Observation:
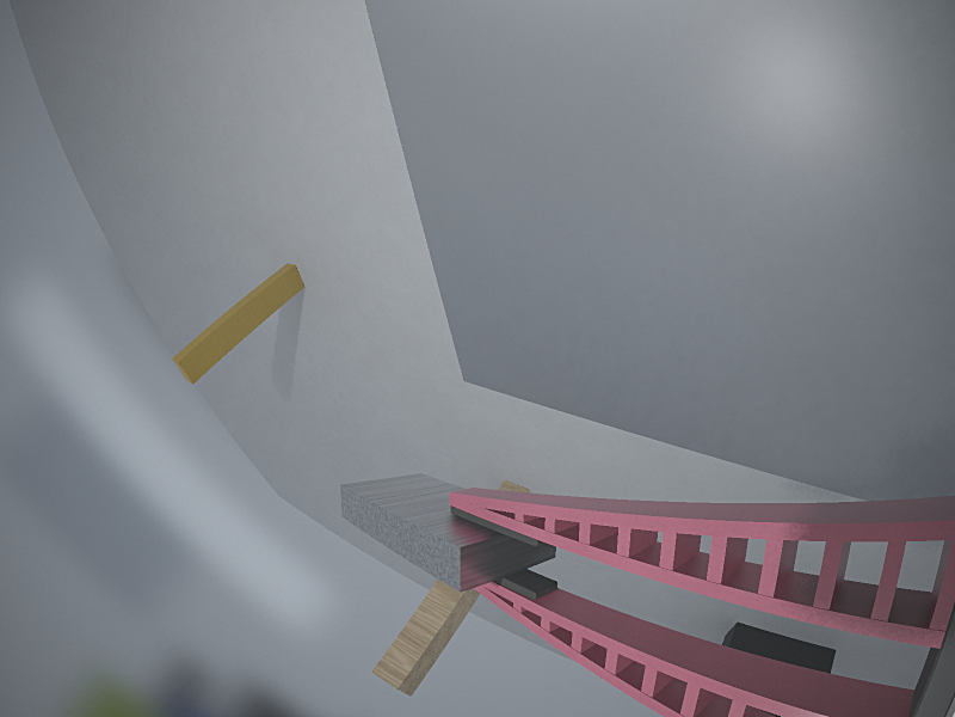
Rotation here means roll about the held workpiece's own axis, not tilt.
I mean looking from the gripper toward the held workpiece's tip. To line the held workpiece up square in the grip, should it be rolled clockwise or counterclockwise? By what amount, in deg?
0°
